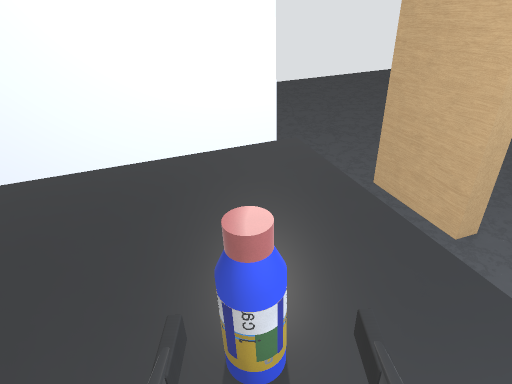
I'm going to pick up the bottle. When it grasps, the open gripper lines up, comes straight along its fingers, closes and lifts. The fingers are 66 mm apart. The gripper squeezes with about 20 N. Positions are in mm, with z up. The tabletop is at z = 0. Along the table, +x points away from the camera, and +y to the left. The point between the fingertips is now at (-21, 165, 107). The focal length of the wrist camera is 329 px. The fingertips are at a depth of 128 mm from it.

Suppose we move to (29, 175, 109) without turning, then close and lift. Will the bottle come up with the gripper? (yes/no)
no
